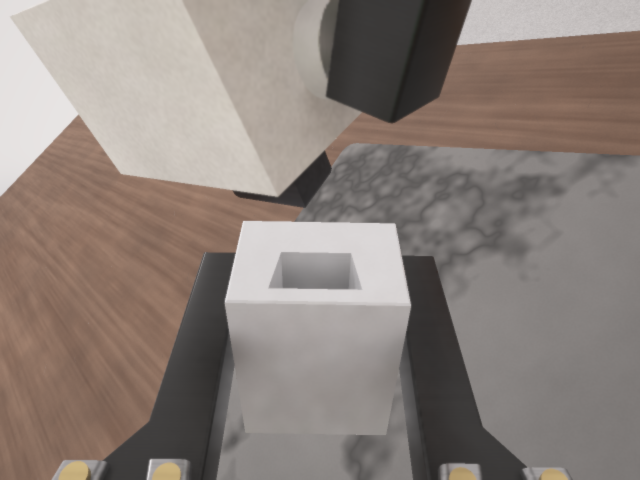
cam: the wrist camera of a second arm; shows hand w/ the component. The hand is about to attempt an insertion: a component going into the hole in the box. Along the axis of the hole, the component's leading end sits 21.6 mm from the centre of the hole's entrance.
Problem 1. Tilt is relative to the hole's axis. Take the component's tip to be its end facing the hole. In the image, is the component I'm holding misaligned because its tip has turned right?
Yes
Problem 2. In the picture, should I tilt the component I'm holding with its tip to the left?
Yes
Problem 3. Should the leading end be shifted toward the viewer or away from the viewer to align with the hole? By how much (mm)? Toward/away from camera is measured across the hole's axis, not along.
0 mm
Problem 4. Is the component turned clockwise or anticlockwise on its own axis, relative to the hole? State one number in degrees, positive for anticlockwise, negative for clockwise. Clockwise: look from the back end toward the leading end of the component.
-36
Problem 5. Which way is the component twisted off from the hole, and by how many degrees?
Clockwise, 36°
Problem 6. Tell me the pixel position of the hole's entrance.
(315, 269)
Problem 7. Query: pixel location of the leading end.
(286, 185)
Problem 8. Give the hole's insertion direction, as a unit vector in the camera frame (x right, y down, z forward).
[-0.01, 0.78, 0.63]
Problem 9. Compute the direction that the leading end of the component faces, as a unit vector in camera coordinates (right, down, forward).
[0.34, 0.74, 0.58]
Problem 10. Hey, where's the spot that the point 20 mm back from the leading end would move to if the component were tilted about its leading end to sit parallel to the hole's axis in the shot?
(283, 82)
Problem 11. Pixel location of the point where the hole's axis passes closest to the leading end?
(316, 186)
